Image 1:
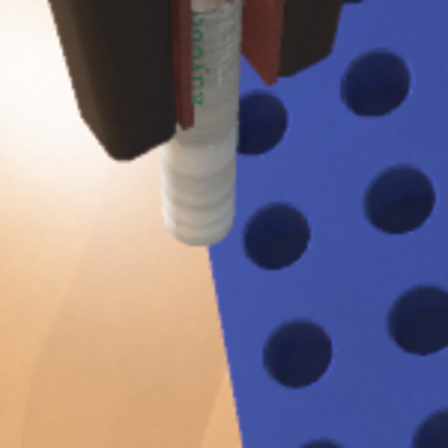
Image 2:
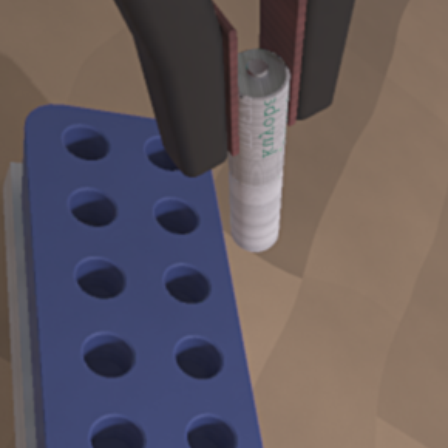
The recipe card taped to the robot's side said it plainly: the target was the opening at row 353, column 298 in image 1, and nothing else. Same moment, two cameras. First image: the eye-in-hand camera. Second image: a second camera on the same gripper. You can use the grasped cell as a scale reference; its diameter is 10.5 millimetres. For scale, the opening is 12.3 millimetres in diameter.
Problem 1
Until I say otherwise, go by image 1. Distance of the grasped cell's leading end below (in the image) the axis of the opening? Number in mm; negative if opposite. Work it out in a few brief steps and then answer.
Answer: Tip at (198, 217), opening at (298, 353)
Gap along the axis ≈ 34.7 mm
Pushed straight in, it lands at (258, 301)
Its miss has a component of 56.4 px up in the image
Scale that way ≈ 5.36 px/mm
Offset = 56.4 / 5.36 = 10.5 mm
Final answer: -10.5
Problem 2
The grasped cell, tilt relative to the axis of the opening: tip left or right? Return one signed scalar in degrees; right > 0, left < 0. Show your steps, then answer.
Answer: Tip at (198, 217)
30 mm back along its center line: (197, 70)
If it were straight, that would be at (122, 111)
The difference has a component of 70.1 px right
At about 7.79 px/mm, that's 70.1 / 7.79 = 9.0 mm
Its rear end leans asin(9.0 / 30) = 17° that way, so its tip points left
Final answer: -17
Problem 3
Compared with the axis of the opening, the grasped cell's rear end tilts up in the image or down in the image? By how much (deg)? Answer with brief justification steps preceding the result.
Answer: Tip at (198, 217)
30 mm back along its center line: (197, 70)
If it were straight, that would be at (122, 111)
The difference has a component of 37.1 px up in the image
At about 7.67 px/mm, that's 37.1 / 7.67 = 4.8 mm
Its rear end leans asin(4.8 / 30) = 9° that way, so its tip points down in the image
Final answer: up, 9°
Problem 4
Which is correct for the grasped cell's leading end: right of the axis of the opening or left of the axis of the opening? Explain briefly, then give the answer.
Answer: Tip at (198, 217), opening at (298, 353)
Gap along the axis ≈ 34.7 mm
Pushed straight in, it lands at (258, 301)
Its miss has a component of 40.3 px left
Scale that way ≈ 5.44 px/mm
Offset = 40.3 / 5.44 = 7.4 mm
Final answer: left
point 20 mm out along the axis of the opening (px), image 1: (270, 314)
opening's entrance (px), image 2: (187, 283)
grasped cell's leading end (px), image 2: (254, 231)
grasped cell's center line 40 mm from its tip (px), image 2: (256, 92)
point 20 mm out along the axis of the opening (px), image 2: (206, 232)
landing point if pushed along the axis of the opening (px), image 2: (213, 321)
